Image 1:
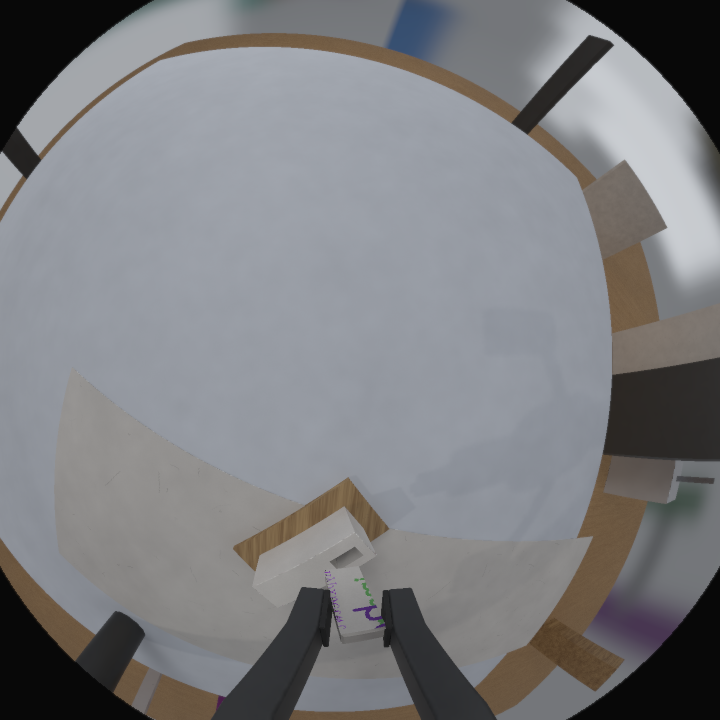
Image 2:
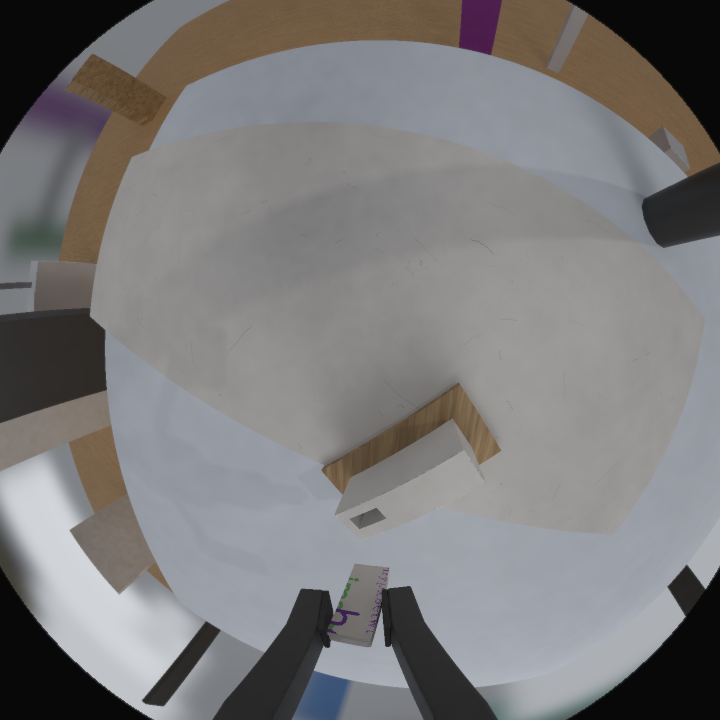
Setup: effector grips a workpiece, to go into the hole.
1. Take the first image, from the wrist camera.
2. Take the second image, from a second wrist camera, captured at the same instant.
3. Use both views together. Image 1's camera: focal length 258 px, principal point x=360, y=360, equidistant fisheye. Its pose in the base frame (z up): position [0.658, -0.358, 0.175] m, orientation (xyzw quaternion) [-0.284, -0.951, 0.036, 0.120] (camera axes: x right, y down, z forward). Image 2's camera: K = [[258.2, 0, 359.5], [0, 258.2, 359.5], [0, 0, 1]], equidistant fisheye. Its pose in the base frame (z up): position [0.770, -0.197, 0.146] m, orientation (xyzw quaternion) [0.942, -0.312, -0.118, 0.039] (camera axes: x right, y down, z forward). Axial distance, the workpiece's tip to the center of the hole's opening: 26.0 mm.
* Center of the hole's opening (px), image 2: x=367, y=518

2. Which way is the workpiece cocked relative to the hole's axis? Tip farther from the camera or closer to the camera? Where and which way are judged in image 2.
Farther

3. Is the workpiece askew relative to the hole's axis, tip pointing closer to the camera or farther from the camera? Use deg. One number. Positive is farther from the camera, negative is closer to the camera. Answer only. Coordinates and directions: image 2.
3
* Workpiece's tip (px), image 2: x=372, y=568
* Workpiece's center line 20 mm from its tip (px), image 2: x=362, y=600
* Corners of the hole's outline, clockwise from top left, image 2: x=349, y=518, x=376, y=507, x=386, y=518, x=359, y=529
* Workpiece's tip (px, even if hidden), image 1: x=341, y=572

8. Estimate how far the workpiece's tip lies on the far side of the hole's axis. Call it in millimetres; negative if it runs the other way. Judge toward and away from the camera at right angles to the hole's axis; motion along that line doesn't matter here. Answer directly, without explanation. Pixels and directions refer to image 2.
9.3
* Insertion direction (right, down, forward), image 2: [0.20, -0.15, 0.97]
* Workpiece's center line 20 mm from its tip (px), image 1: x=350, y=600

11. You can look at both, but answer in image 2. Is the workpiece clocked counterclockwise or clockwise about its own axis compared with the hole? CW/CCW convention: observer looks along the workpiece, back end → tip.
Clockwise

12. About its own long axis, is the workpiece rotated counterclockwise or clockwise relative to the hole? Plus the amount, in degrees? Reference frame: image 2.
33° clockwise

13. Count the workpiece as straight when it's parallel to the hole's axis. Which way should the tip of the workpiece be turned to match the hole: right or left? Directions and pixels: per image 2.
Left
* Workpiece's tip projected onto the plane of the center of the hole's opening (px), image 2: x=380, y=532
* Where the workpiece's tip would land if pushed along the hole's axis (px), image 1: x=334, y=545
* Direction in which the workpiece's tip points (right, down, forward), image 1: [-0.25, 0.07, 0.97]
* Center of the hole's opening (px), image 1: x=346, y=558
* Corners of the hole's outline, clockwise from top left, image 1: x=329, y=561, x=354, y=546, x=363, y=555, x=338, y=570

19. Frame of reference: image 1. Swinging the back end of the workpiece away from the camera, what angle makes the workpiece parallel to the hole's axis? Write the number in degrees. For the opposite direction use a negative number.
-4

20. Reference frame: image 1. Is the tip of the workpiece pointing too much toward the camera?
Yes
